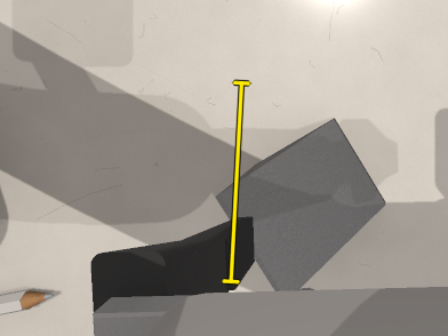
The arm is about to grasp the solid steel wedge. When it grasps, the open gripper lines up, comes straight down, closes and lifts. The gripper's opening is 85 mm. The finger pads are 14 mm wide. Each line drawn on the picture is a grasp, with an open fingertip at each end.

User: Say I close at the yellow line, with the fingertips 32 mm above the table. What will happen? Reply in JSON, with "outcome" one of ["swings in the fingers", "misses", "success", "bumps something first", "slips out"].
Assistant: {"outcome": "slips out"}
